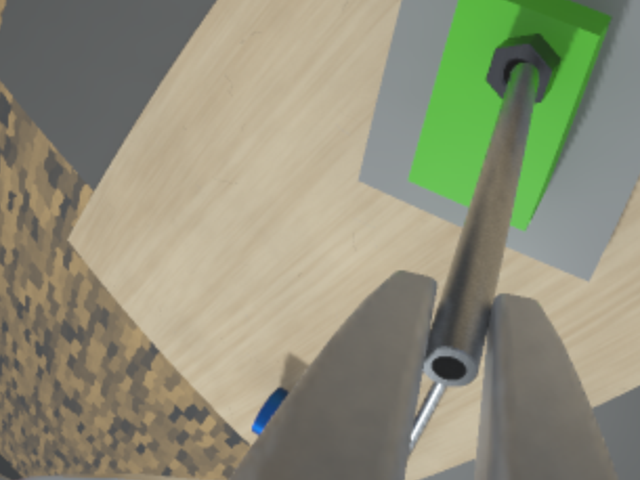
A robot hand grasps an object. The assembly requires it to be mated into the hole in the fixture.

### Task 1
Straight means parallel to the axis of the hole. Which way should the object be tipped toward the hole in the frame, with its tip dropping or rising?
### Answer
dropping

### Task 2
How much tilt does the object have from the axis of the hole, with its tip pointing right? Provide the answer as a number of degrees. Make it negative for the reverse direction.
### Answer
-9

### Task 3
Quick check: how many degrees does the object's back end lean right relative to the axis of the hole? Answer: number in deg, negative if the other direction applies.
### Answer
9

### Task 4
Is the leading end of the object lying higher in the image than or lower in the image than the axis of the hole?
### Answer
higher
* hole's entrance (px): (517, 76)
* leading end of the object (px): (525, 76)
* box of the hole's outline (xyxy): [502, 60, 533, 91]
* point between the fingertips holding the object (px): (463, 300)
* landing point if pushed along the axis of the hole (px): (533, 67)
